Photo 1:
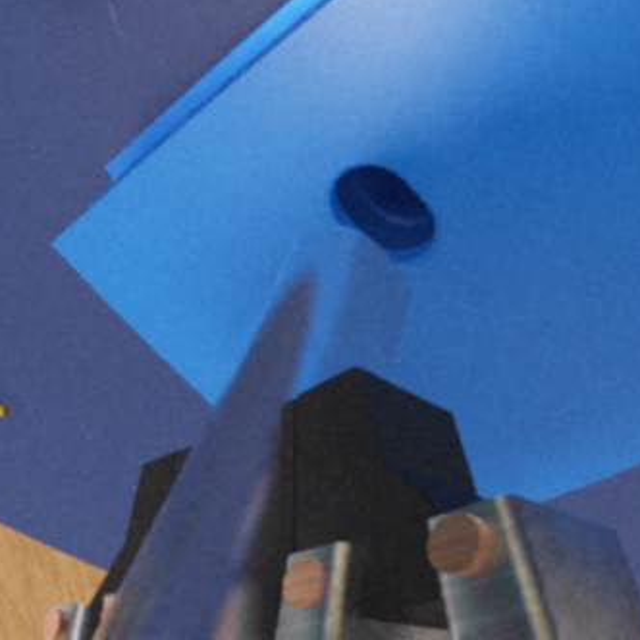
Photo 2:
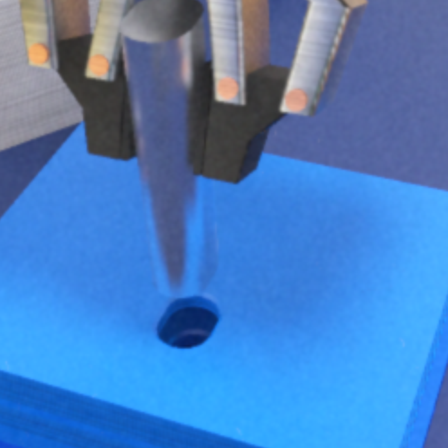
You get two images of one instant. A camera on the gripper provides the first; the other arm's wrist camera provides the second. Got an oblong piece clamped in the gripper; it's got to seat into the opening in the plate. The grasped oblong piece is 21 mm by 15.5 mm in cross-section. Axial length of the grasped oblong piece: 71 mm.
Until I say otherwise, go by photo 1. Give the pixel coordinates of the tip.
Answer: [350, 280]
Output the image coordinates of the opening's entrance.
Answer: [381, 219]
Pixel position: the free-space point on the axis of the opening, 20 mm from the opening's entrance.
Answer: [357, 286]
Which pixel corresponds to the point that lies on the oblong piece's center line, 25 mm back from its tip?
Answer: [310, 391]
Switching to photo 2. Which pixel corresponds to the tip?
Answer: [185, 270]
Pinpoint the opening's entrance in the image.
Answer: [188, 319]
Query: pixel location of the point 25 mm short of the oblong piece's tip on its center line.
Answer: [178, 194]
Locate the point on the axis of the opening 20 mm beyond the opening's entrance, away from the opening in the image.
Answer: [184, 266]
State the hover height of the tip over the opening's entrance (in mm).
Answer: 19
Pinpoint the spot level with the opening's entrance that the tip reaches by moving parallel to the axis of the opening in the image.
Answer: [188, 322]
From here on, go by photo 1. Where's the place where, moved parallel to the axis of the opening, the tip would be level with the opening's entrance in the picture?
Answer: [374, 216]
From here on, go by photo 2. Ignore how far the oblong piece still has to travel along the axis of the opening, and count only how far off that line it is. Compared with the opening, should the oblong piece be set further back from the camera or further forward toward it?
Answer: Further back
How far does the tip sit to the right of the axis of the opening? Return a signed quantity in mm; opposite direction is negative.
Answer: 0
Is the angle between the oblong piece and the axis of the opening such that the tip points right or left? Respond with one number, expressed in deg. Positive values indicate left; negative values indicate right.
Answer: -1
